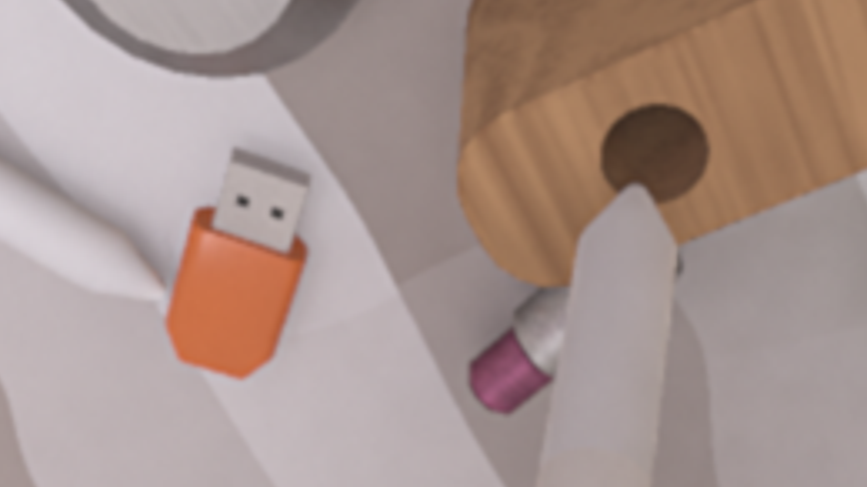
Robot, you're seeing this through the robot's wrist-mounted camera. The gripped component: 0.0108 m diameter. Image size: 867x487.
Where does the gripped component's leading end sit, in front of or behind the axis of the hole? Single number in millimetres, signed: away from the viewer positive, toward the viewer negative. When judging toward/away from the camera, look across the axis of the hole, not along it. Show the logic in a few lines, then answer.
Tip at (635, 195), hole at (654, 155)
Gap along the axis ≈ 12.2 mm
Pushed straight in, it lands at (630, 139)
Its miss has a component of 19.4 px toward the viewer
Scale that way ≈ 7.76 px/mm
Offset = 19.4 / 7.76 = 2.5 mm
Final answer: -2.5
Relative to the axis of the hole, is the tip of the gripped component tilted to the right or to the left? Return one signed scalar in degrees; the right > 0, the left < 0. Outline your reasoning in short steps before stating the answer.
Tip at (635, 195)
30 mm back along its center line: (608, 388)
If it were straight, that would be at (650, 359)
The difference has a component of 45.9 px to the left
At about 10.1 px/mm, that's 45.9 / 10.1 = 4.5 mm
Its tail end leans asin(4.5 / 30) = 9° that way, so its tip points to the right
Final answer: 9
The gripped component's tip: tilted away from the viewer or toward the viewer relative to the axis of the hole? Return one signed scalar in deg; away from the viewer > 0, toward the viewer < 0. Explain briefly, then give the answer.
Tip at (635, 195)
30 mm back along its center line: (608, 388)
If it were straight, that would be at (650, 359)
The difference has a component of 26.4 px away from the viewer
At about 8.08 px/mm, that's 26.4 / 8.08 = 3.3 mm
Its tail end leans asin(3.3 / 30) = 6° that way, so its tip points toward the viewer
Final answer: -6
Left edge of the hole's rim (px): (599, 162)
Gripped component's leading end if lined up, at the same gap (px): (660, 211)
